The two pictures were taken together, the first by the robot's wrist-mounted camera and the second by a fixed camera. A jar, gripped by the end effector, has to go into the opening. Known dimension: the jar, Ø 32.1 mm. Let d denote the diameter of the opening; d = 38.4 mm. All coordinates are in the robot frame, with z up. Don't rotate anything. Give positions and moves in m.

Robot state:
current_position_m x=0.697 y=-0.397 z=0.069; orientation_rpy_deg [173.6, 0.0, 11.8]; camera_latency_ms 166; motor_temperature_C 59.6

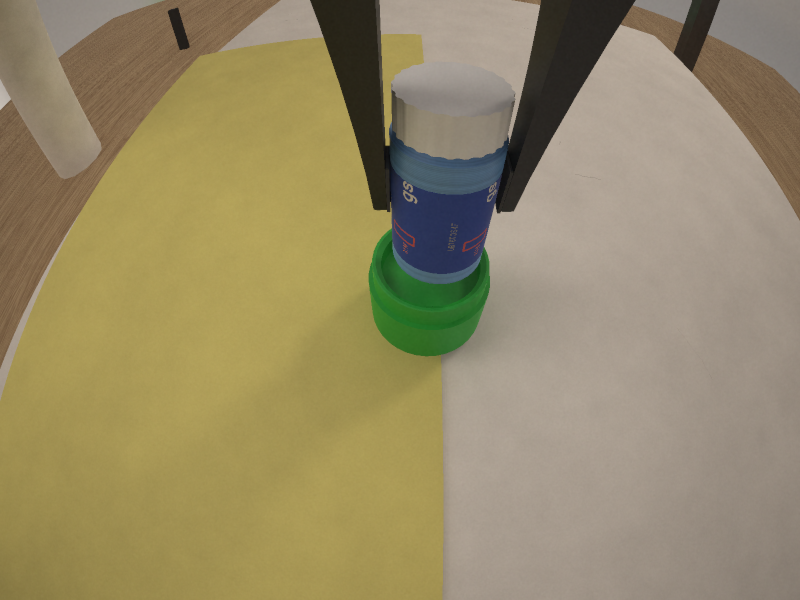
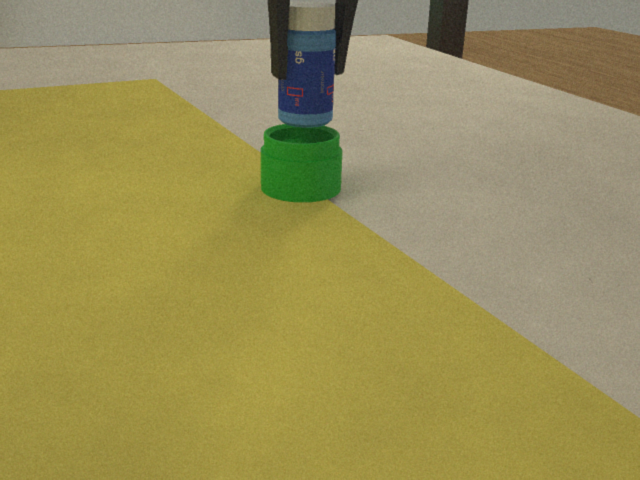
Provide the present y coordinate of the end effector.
-0.397
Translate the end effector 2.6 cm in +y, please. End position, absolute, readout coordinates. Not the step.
x=0.697 y=-0.371 z=0.069
